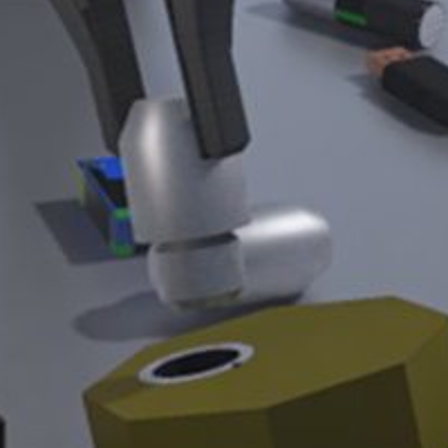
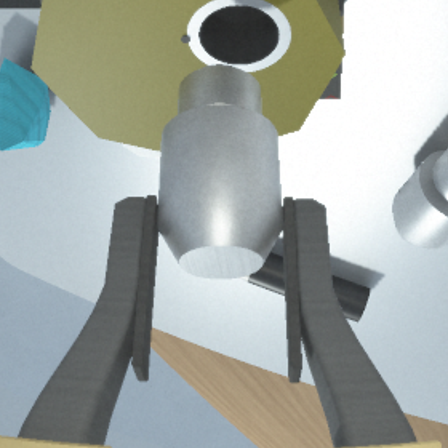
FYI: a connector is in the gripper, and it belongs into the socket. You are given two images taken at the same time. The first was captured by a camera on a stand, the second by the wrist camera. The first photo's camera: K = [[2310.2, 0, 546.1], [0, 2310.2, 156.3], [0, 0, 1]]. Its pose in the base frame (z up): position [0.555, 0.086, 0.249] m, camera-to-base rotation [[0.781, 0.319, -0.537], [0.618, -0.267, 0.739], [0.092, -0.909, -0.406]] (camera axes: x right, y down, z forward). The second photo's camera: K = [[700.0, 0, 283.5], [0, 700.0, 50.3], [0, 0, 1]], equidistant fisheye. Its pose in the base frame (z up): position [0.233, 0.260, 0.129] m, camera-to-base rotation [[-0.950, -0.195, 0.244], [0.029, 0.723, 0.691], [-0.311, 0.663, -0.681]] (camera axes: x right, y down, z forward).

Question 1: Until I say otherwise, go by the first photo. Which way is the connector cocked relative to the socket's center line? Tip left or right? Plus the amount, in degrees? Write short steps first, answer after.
Tip at (205, 303)
30 mm back along its center line: (180, 147)
If it were straight, that would be at (171, 150)
The difference has a component of 9.2 px right
At about 5.4 px/mm, that's 9.2 / 5.4 = 1.7 mm
Its back end leans asin(1.7 / 30) = 3° that way, so its tip points left
Answer: 3° left
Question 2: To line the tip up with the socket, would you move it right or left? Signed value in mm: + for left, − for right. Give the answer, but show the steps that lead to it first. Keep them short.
Tip at (205, 303), socket at (196, 363)
Gap along the axis ≈ 11.4 mm
Pushed straight in, it lands at (218, 360)
Its miss has a component of 22.1 px right
Scale that way ≈ 5.31 px/mm
Offset = 22.1 / 5.31 = 4.2 mm
Answer: +4.2
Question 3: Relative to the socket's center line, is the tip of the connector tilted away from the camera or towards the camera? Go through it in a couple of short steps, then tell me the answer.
If it were straight, the connector would be seen about 77° from end-on
It's seen about 81° from end-on
Its back end leans 81 - 77 = 4° away from the camera, so its tip points towards the camera
Answer: Towards
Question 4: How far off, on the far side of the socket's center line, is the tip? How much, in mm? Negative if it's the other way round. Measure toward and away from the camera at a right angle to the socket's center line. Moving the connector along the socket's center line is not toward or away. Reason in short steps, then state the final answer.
The first photo: tip at (205, 303), socket at (196, 363)
The second photo: tip at (219, 82), socket at (239, 36)
Let g be the gap along the axis, d the offset away from the first photo's camera, and s the offset to the right in the first photo
s ≈ 4.2 mm
In the first photo it looks 10.6 mm out along the axis: 0.97 g + 0.25 d = 10.6
In the second photo it looks -3.8 mm across the axis (right is positive): 0.82 d - 0.57 s = -3.8
Solving: g = 11.4 mm, d = -1.7 mm
Answer: -1.7
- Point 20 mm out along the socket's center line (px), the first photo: (173, 263)
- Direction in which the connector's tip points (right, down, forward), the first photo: [0.14, 0.98, 0.11]
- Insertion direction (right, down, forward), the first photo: [0.18, 0.96, 0.20]
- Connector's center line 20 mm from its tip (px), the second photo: (219, 166)
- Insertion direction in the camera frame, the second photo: [-0.04, -0.69, 0.72]
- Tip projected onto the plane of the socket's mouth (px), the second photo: (221, 44)
